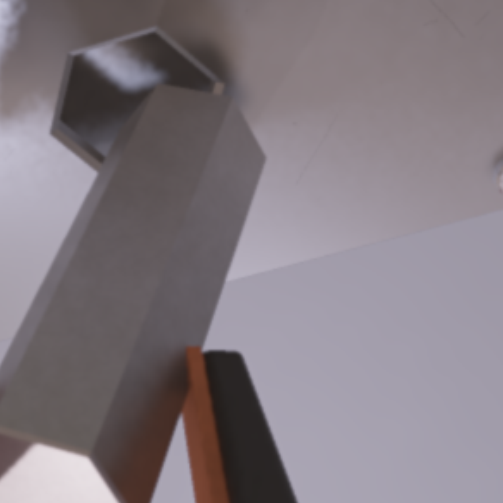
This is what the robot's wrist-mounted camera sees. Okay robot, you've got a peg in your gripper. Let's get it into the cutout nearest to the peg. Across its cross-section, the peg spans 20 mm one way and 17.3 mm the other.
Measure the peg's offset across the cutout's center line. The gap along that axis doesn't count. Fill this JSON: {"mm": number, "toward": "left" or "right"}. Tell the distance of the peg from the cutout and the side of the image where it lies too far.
{"mm": 7.0, "toward": "right"}

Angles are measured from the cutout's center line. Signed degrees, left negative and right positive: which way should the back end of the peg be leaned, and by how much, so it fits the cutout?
+20°

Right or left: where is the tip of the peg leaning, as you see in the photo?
right

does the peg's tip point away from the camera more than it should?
no

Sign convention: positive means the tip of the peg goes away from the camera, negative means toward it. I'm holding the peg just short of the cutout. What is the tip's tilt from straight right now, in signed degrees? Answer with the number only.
-7

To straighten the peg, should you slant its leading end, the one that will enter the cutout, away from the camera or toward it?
away

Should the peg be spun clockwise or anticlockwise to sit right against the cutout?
anticlockwise

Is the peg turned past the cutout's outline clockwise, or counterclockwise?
clockwise

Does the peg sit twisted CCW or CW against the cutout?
It sits twisted 19° CW.

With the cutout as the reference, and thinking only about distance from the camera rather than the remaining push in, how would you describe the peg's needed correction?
Closer to the camera
